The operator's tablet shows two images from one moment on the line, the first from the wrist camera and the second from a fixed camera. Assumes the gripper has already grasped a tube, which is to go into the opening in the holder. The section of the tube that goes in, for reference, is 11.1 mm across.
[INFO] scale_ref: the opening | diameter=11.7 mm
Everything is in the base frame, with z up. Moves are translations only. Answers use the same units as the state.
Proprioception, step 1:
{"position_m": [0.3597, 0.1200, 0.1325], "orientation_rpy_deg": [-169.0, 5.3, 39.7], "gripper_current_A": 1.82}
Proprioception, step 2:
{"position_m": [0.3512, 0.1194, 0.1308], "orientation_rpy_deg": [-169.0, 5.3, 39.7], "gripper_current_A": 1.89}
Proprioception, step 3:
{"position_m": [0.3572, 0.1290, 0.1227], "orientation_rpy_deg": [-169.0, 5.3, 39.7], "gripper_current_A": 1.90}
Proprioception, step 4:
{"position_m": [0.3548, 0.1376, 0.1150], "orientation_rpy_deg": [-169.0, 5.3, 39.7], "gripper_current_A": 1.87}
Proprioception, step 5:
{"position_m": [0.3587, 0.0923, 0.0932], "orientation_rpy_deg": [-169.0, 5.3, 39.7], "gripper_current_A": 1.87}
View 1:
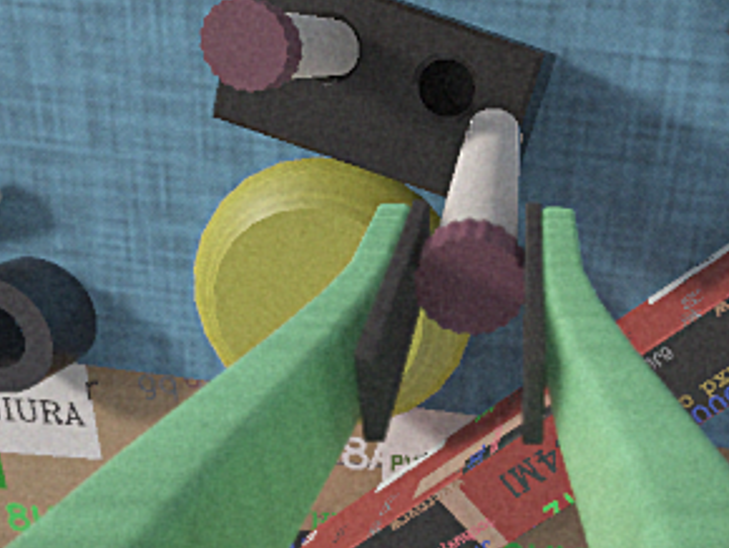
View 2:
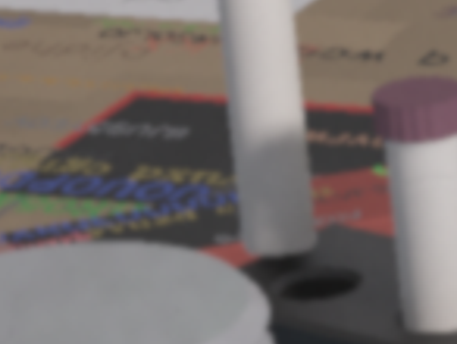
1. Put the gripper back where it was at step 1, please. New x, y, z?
[0.3597, 0.1200, 0.1325]

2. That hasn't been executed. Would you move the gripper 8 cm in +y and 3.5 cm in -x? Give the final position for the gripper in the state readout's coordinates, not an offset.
[0.3237, 0.1723, 0.0932]
